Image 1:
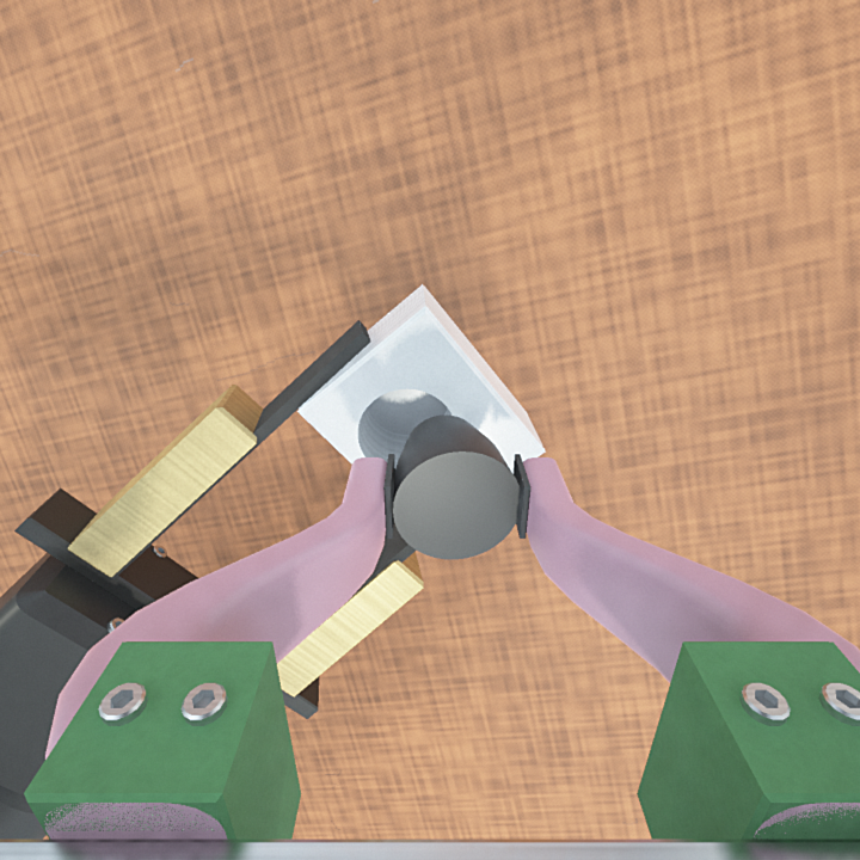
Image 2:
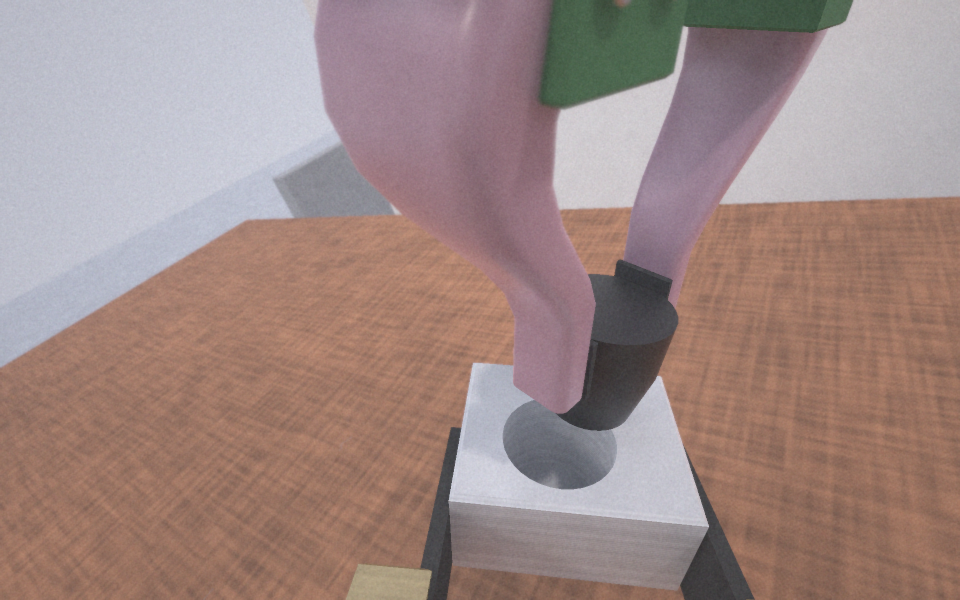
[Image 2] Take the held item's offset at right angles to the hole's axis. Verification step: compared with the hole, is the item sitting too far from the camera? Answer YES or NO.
YES
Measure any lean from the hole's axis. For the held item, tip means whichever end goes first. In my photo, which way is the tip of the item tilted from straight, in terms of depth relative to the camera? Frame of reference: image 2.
Toward the camera
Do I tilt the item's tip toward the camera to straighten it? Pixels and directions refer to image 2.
No.
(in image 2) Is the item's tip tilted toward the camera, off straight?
Yes.
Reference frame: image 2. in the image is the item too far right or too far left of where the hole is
too far right
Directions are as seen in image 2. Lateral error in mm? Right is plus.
5.0 mm
